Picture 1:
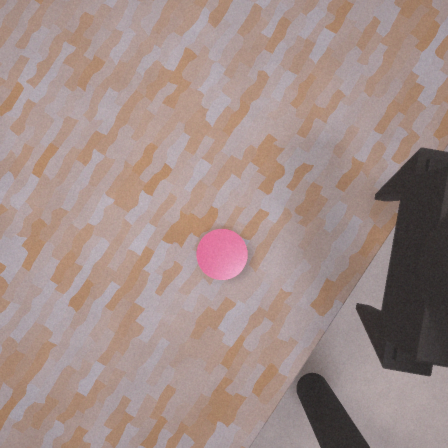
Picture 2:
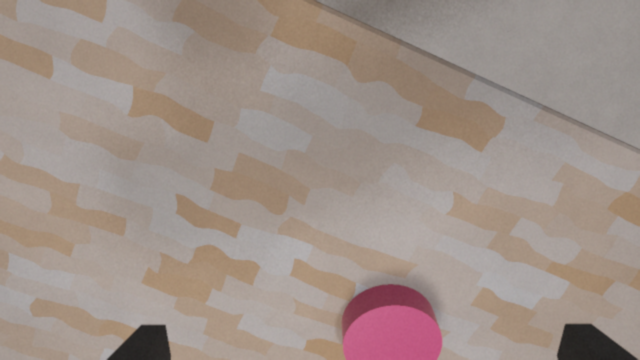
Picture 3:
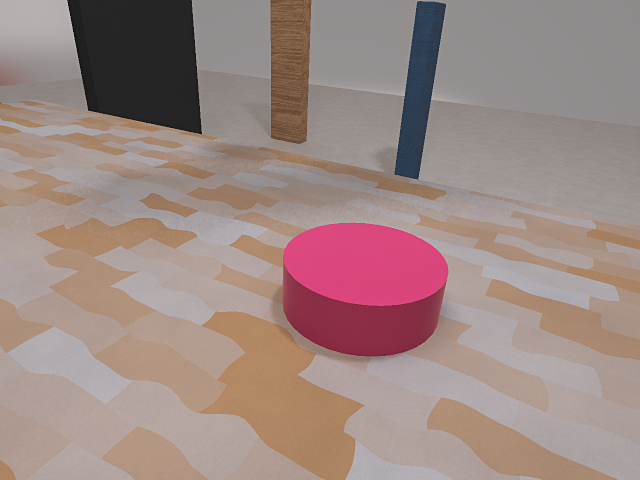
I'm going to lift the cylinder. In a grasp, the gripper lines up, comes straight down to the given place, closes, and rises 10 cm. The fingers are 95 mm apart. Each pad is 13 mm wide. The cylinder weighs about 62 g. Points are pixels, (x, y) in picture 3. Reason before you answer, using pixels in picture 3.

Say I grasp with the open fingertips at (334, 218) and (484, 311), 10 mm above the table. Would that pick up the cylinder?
Way in: clear.
The fingers overlap it by 12 mm from their tips.
They meet a corner or a slope.
That's too steep for friction to hold.
Answer: No.
